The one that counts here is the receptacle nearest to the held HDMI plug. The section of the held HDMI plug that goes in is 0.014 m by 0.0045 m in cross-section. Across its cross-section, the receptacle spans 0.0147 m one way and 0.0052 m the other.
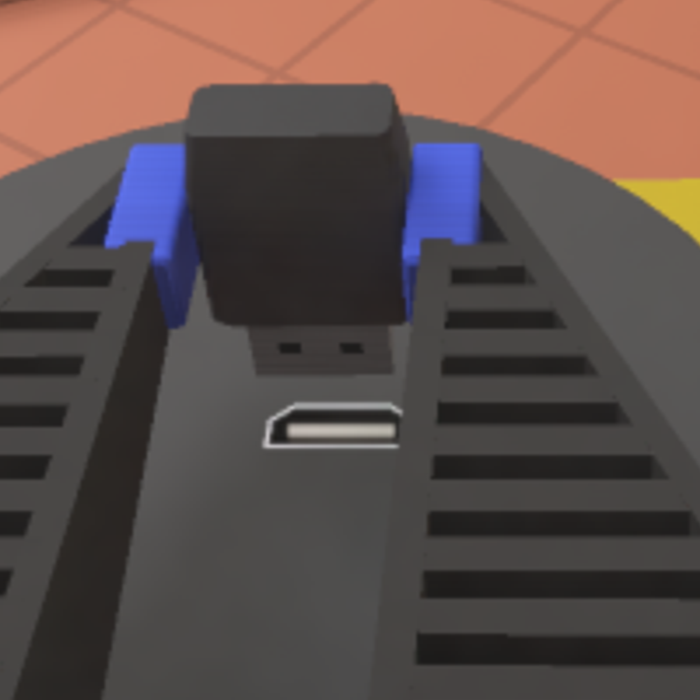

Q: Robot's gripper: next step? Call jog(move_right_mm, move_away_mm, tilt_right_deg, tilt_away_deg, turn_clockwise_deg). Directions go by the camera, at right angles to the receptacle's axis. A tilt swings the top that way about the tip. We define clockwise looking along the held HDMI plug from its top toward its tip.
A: jog(0.3, 0.0, 0, 0, 0)

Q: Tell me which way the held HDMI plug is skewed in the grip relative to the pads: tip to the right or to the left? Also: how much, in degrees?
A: 0.1° right

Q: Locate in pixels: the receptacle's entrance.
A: (340,425)

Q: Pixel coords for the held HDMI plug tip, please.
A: (327,360)

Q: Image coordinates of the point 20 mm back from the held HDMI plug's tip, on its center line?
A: (305,216)

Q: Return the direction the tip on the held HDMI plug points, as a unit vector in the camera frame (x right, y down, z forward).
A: [0.03, 0.75, 0.66]

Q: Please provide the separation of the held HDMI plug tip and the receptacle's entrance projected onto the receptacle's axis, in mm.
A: 10.1

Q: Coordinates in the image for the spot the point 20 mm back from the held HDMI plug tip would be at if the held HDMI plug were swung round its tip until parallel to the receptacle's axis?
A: (306,216)

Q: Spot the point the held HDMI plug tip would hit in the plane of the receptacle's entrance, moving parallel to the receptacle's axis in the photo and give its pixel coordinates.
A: (337,426)
